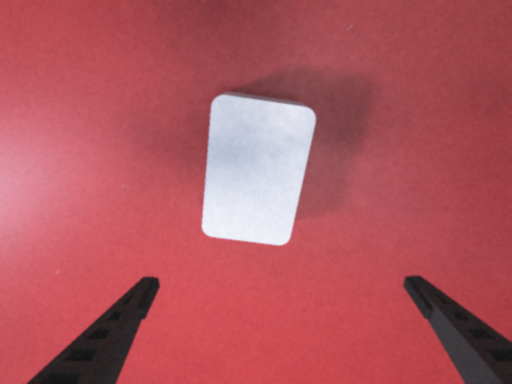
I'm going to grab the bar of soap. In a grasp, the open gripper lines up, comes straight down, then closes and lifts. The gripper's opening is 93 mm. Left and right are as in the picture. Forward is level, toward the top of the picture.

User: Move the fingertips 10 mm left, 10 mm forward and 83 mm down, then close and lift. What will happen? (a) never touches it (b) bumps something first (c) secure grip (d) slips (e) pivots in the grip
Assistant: c

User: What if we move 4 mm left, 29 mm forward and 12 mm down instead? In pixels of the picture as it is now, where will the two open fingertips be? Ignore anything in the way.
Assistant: (148, 200) and (393, 198)

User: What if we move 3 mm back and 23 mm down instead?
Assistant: (176, 252) and (378, 252)
